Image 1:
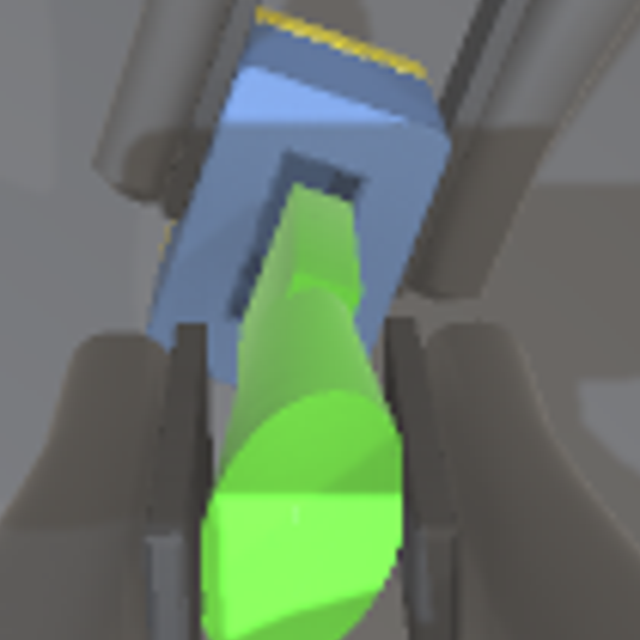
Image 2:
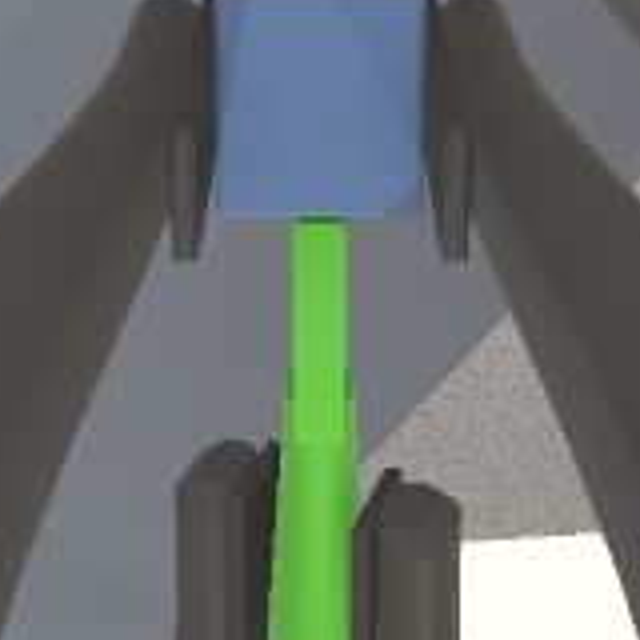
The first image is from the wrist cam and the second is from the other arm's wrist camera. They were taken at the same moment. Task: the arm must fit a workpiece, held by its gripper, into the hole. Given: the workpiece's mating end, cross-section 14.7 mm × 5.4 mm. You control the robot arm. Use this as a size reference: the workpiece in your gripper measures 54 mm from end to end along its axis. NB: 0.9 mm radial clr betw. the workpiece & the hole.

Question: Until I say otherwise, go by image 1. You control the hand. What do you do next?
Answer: It's lined up and straight, so guide it straight in.
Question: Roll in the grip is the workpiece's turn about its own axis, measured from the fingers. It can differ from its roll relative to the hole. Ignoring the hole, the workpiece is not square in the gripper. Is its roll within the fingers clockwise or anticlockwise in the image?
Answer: Clockwise
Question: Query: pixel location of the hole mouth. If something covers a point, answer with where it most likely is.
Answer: (294, 249)
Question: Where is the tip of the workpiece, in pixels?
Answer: (294, 264)
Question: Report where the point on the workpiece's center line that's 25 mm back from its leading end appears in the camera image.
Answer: (297, 365)
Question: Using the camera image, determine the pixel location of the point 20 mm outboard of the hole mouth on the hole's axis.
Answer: (296, 323)
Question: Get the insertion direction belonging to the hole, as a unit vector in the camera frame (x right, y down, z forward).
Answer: [-0.03, -0.32, 0.95]
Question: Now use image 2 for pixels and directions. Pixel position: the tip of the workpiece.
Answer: (319, 198)
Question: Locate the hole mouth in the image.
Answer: (320, 162)
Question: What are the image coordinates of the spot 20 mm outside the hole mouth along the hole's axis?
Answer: (320, 330)
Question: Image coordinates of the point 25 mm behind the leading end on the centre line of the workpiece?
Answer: (319, 404)
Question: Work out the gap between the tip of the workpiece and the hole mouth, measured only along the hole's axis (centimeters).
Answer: 0.42 cm
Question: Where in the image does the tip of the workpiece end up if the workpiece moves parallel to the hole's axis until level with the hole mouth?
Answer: (319, 162)
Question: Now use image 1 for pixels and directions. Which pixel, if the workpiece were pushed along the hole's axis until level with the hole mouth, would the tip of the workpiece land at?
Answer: (294, 250)
